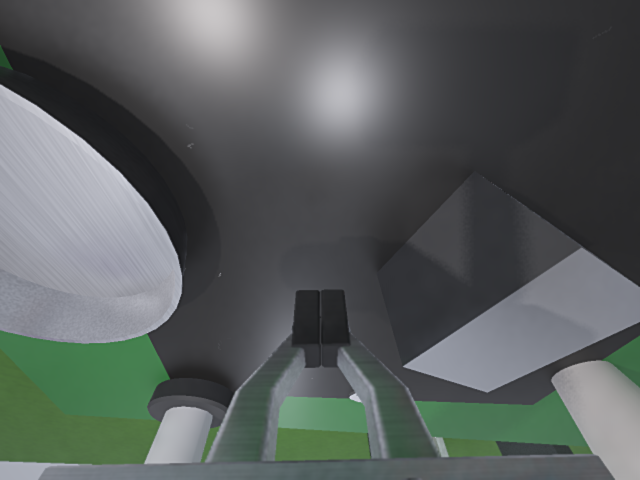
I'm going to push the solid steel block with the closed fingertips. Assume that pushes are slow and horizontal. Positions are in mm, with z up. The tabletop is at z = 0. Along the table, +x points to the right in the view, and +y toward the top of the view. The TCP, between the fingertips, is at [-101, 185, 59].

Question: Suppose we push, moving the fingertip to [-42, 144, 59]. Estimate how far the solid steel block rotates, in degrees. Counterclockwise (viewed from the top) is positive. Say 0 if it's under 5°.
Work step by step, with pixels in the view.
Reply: The push goes from [320, 301] to [433, 351].
In the view, it goes mostly right.
The center of mass is at [481, 285]. Projected to the push's height, it's at [511, 326].
The push's line passes below the center of mass.
Pushing right, below the center of mass, turns it counterclockwise.
Answer: 23

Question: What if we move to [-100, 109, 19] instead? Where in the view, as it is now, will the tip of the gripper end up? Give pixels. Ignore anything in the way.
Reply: [319, 325]

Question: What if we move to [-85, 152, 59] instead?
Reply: [350, 344]

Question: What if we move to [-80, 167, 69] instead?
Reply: [367, 346]

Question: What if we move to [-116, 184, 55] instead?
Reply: [283, 296]

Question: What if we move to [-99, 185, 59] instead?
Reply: [323, 300]

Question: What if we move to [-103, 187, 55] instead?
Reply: [314, 289]

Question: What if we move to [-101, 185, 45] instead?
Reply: [319, 276]
